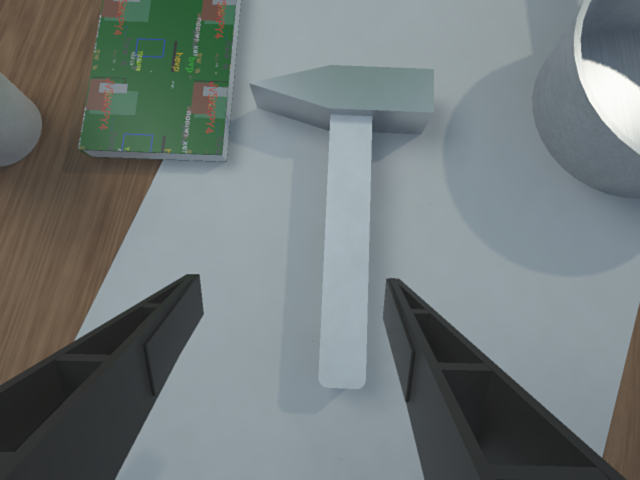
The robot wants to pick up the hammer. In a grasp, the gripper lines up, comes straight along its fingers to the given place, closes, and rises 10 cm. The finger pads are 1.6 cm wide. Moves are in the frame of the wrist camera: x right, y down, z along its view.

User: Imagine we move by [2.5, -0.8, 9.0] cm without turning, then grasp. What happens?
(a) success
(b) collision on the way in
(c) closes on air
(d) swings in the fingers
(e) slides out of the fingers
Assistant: d

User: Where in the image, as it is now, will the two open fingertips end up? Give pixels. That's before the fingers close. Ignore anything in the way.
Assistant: [293, 258] and [400, 261]

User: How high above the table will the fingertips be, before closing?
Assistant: 1.1 cm

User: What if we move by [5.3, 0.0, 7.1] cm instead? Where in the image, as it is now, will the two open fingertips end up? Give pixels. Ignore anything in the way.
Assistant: [342, 274] and [459, 277]
